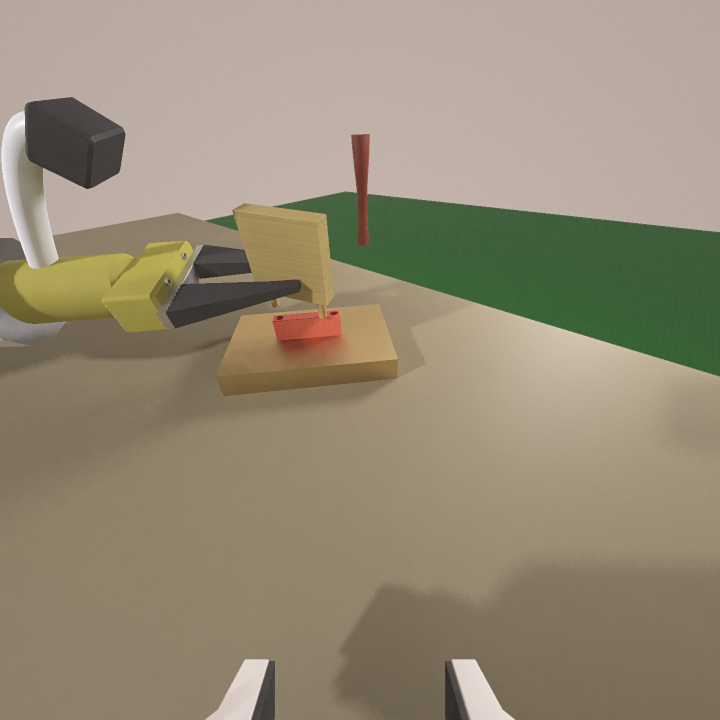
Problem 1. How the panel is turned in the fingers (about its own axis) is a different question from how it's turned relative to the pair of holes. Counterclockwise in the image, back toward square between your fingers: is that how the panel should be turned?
Yes
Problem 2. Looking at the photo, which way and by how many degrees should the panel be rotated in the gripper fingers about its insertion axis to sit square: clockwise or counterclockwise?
counterclockwise, 27°
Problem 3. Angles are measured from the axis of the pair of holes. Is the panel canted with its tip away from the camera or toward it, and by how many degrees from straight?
Tip away from the camera, 9°
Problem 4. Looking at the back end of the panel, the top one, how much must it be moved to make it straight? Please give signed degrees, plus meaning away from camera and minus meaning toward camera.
+9°
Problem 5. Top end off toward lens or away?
toward
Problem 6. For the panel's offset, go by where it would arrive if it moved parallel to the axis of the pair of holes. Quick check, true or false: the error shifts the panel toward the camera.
False
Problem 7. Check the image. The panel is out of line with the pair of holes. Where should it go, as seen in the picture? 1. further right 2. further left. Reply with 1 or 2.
1
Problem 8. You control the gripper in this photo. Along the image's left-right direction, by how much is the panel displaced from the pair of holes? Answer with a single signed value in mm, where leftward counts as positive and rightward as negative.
+5.3 mm
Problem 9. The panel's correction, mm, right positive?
5.3 mm
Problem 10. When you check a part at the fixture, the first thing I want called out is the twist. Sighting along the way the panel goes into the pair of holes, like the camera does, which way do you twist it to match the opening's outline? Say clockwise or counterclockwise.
counterclockwise
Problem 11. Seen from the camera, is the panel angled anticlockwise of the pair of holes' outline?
No
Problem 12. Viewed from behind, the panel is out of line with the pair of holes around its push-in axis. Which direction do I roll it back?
Counterclockwise
